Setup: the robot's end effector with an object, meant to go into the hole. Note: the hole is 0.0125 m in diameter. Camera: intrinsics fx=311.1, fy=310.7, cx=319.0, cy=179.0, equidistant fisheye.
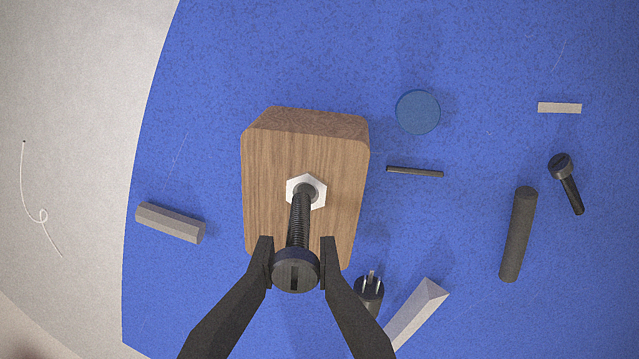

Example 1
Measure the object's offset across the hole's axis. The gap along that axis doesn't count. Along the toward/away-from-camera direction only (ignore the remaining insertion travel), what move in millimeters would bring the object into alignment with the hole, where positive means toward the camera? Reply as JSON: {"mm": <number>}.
{"mm": 3.5}

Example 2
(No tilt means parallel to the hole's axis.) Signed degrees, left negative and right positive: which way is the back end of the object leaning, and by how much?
+6°

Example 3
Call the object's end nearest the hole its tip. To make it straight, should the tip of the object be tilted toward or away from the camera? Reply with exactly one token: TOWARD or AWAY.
TOWARD

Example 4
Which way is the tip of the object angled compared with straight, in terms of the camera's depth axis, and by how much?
Away from the camera, 2°

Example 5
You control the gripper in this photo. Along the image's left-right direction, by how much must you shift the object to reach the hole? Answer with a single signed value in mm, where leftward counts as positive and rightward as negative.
-1.5 mm

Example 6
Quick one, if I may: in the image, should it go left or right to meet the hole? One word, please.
right
